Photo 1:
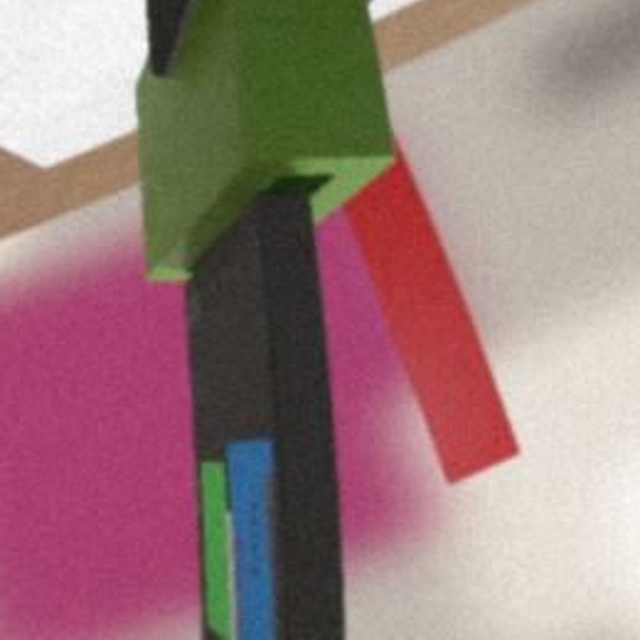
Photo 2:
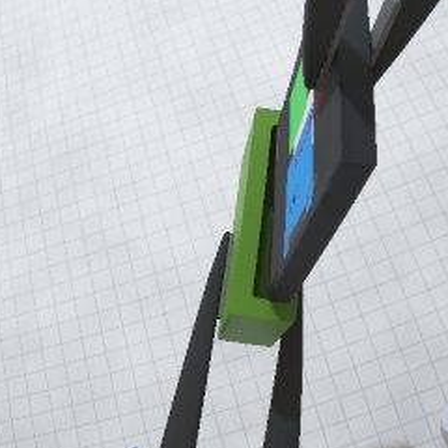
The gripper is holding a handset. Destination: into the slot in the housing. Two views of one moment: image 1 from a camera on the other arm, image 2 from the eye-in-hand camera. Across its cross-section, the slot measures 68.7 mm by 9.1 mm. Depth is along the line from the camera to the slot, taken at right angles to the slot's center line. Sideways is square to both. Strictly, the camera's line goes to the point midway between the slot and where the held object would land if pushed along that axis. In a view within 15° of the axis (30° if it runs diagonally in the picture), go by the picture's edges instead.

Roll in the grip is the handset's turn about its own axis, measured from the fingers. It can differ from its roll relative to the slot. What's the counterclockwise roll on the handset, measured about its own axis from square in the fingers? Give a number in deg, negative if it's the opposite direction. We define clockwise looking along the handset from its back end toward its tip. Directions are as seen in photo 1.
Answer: -7
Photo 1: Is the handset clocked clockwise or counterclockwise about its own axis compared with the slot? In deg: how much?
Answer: Counterclockwise, 3°
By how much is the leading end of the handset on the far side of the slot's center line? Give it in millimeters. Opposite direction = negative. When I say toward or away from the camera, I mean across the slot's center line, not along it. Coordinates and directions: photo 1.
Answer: -2.6
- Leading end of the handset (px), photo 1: (235, 244)
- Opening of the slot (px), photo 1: (247, 233)
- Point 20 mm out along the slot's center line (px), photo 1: (255, 344)
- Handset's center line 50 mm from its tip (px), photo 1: (256, 532)
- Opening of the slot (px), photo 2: (275, 208)
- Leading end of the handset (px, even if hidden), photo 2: (283, 211)
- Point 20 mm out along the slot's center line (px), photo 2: (284, 186)
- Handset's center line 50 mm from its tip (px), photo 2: (309, 148)
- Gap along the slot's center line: 2.4 mm
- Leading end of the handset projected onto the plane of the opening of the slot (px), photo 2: (282, 214)
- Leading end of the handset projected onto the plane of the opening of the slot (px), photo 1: (233, 231)
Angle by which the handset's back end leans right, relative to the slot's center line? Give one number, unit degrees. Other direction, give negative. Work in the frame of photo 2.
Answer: -1
